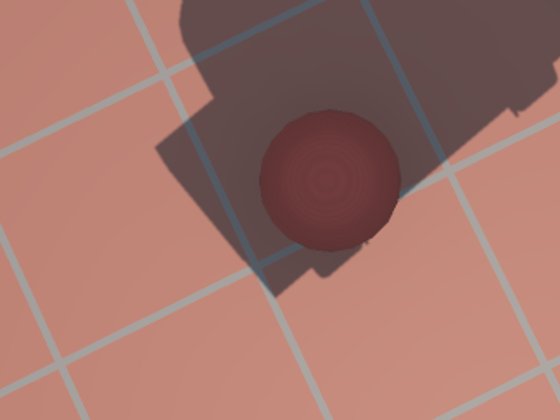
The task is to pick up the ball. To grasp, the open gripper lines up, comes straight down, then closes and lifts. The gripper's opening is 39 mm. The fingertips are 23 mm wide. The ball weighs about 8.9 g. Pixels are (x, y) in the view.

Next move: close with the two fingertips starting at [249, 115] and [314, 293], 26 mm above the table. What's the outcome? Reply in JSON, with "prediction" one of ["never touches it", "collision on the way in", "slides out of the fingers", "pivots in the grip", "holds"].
{"prediction": "slides out of the fingers"}
